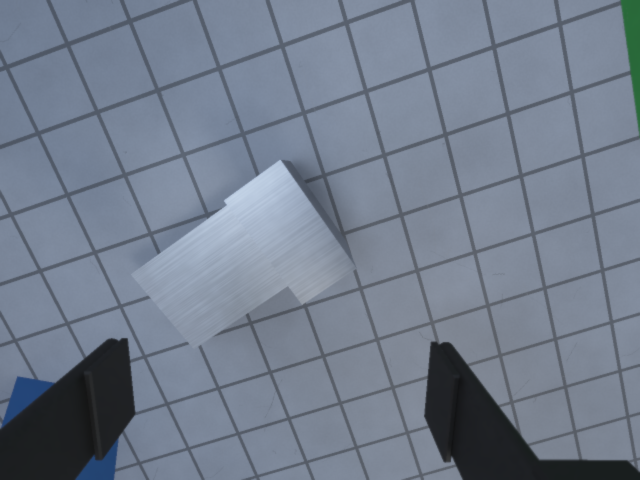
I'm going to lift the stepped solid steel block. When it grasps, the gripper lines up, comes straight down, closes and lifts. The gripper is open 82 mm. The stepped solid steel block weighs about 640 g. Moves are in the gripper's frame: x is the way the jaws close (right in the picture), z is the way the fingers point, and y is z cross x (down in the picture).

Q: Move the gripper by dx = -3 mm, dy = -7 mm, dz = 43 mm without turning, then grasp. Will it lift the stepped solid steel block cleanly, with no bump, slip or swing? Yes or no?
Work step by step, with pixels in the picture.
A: Open fingertips: [178, 295] and [387, 298]
Their height above the table: 34 mm
Way in: clear.
The fingers overlap it by 13 mm from their tips.
They meet a corner or a slope.
That's too steep for friction to hold.
Answer: No
